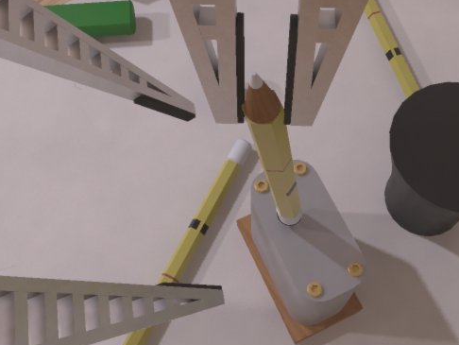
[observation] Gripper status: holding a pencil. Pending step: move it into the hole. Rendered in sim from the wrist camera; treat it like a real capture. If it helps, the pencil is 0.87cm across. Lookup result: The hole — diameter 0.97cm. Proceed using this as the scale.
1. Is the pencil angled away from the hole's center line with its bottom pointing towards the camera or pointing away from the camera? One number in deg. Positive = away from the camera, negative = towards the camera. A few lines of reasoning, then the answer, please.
Bottom at (290, 213)
50 mm back along its center line: (281, 180)
If it were straight, that would be at (298, 161)
The difference has a component of 21.5 px towards the camera
At about 3.09 px/mm, that's 21.5 / 3.09 = 7.0 mm
Its tail end leans asin(7.0 / 50) = 8° that way, so its bottom points away from the camera
=> +8
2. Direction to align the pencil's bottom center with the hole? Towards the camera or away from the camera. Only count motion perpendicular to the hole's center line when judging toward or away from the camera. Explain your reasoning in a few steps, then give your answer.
Bottom at (290, 213), hole at (289, 213)
Gap along the axis ≈ 4.7 mm
Pushed straight in, it lands at (289, 217)
Its miss has a component of 4.3 px towards the camera
Scale that way ≈ 2.52 px/mm
Offset = 4.3 / 2.52 = 1.7 mm
=> away
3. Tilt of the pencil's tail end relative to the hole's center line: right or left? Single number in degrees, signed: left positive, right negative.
+5
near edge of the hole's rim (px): (287, 225)
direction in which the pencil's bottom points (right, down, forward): [0.10, 0.32, 0.94]
